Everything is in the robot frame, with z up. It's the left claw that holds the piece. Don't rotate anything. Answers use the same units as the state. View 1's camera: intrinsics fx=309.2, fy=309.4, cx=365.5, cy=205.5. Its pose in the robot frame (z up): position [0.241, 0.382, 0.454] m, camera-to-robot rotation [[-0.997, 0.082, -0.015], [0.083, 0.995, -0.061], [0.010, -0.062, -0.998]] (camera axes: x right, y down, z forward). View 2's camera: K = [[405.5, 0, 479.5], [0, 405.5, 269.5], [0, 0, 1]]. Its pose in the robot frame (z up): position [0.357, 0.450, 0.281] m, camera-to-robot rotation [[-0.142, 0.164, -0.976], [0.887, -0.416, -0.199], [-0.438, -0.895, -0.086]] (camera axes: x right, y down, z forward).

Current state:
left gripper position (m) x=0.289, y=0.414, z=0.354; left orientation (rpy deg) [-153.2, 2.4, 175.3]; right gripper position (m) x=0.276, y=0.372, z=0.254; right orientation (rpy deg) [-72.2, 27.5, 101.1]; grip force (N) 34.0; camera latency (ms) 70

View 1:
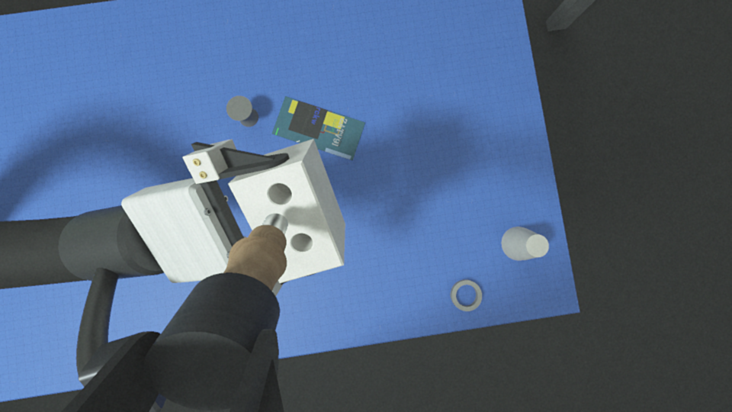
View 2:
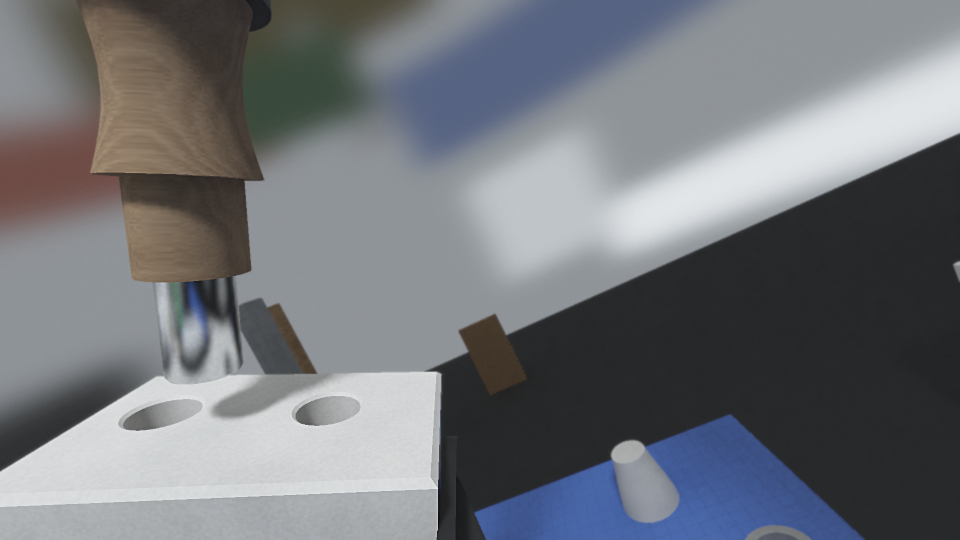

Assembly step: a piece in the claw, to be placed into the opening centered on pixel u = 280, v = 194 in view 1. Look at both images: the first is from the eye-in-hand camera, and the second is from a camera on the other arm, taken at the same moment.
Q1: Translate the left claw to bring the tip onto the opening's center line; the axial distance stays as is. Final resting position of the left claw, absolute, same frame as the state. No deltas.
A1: x=0.287, y=0.403, z=0.360

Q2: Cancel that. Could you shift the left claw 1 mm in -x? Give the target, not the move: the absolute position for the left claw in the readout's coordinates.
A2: x=0.288, y=0.414, z=0.354
